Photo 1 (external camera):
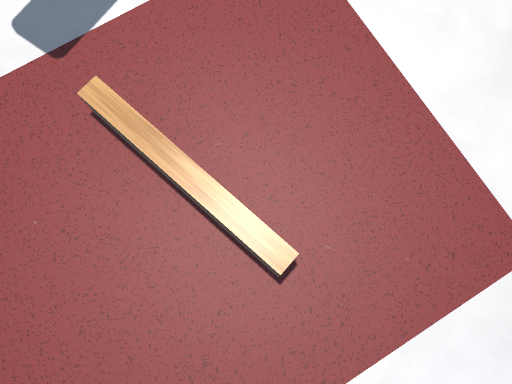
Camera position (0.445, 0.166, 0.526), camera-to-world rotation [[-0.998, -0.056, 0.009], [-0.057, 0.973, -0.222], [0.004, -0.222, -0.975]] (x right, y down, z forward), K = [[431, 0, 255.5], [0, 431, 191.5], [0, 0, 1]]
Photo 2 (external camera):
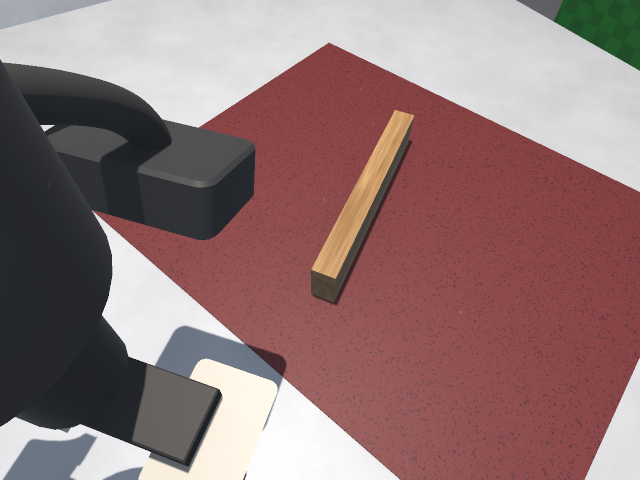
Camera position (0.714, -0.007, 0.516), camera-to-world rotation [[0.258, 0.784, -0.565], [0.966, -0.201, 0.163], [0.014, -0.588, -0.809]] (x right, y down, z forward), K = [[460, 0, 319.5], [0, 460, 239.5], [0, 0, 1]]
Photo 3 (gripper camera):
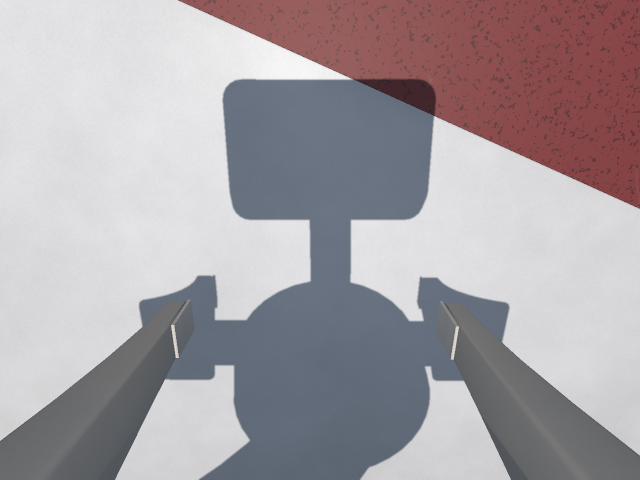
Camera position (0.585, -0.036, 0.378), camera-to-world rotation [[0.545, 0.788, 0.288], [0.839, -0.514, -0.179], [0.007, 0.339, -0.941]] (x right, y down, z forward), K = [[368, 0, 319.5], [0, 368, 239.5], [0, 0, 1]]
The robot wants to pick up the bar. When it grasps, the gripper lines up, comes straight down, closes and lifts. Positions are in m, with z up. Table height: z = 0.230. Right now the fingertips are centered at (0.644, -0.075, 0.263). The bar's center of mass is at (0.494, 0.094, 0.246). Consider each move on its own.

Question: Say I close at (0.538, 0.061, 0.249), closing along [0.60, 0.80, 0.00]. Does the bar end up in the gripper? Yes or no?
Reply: Yes

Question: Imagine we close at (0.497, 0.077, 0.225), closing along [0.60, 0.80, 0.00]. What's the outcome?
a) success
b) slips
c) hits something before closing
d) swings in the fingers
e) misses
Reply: c

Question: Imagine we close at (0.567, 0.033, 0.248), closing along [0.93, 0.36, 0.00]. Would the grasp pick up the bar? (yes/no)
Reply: no

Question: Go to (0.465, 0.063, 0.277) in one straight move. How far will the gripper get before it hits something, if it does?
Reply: All the way

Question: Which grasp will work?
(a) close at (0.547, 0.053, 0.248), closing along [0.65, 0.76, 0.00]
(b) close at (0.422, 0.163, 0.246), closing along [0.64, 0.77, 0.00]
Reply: (a)

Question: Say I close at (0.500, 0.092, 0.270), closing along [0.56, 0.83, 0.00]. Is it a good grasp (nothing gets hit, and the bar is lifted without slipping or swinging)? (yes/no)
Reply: no
